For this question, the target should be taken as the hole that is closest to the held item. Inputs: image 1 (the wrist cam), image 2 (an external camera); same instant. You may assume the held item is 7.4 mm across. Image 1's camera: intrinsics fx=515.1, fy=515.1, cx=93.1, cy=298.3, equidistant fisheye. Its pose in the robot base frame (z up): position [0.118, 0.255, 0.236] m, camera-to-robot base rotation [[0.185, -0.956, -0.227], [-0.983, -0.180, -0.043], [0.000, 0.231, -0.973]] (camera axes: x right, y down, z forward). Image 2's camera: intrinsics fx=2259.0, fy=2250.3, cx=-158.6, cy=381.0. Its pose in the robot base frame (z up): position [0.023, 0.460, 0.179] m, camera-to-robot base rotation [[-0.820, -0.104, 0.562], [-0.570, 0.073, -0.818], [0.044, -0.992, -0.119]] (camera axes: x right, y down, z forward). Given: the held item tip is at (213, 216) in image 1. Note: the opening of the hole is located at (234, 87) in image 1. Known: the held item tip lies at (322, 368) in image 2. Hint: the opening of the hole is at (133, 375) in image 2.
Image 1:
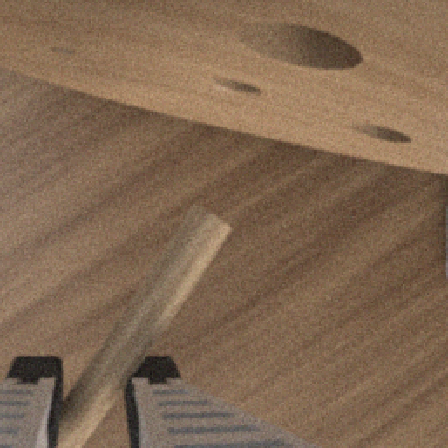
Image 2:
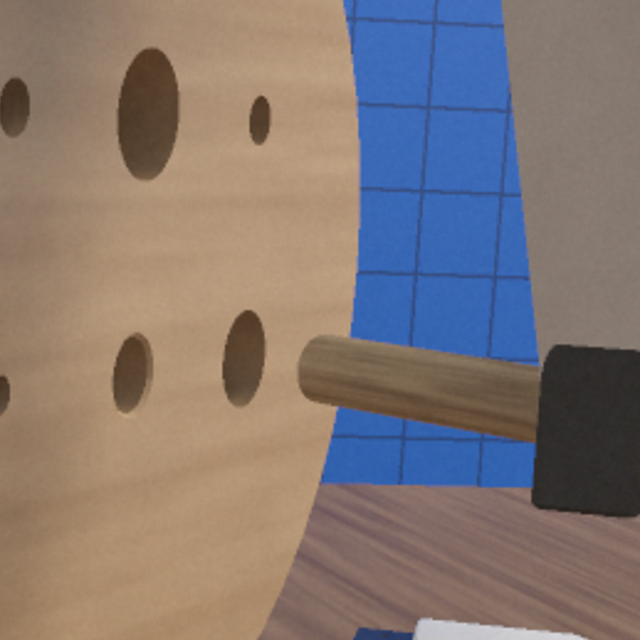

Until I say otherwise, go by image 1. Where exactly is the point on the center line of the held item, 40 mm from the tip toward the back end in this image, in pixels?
(82, 409)
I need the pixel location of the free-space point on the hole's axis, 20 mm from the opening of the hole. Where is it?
(212, 201)
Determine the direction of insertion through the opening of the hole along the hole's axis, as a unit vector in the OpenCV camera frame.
[0.19, -0.96, -0.23]
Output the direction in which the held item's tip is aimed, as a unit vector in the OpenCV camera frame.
[0.53, -0.82, -0.20]
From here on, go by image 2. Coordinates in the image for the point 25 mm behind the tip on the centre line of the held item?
(509, 400)
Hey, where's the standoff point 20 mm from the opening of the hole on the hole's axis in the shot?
(299, 394)
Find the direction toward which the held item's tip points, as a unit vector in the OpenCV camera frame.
[-0.55, -0.13, 0.82]
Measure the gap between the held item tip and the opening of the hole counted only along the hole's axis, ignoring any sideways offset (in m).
0.022 m
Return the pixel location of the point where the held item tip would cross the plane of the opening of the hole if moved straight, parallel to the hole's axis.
(134, 348)
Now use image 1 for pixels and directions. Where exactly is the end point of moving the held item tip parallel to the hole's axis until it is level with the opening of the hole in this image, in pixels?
(239, 84)
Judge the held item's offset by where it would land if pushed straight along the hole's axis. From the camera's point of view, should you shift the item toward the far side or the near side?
The far side
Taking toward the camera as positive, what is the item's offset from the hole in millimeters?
3 mm
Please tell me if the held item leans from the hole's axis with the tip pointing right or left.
Right
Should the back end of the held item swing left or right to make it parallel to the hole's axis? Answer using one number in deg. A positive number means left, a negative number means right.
-21
